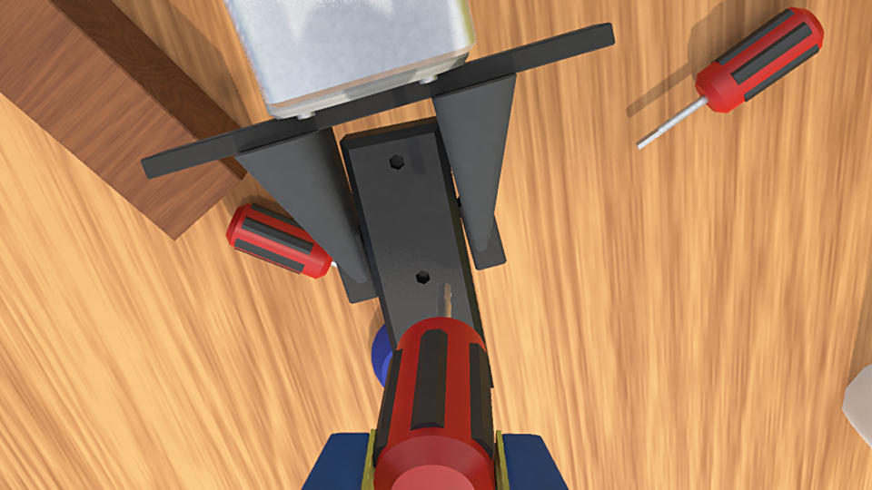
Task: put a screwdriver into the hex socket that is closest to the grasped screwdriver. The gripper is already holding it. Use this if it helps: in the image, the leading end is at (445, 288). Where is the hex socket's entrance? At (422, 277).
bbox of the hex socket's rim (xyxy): [415, 270, 430, 284]
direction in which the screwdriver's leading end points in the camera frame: [0.04, -0.37, 0.93]
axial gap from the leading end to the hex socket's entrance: 18.3 mm
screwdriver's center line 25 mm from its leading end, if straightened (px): (446, 330)
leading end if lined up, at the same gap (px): (421, 302)
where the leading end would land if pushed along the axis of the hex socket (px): (444, 264)
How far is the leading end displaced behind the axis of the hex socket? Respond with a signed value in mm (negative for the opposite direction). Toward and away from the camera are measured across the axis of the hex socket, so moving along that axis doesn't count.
-4.2
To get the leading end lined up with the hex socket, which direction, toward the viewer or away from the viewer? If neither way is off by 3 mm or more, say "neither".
away
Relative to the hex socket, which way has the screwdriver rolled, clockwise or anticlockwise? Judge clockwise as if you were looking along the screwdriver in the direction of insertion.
clockwise
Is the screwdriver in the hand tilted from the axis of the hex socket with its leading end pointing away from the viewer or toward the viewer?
toward
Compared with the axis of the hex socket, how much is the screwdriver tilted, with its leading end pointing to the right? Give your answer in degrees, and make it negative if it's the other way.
+2
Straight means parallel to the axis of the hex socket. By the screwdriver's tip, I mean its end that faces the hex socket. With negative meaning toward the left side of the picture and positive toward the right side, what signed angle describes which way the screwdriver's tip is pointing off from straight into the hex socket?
+2°
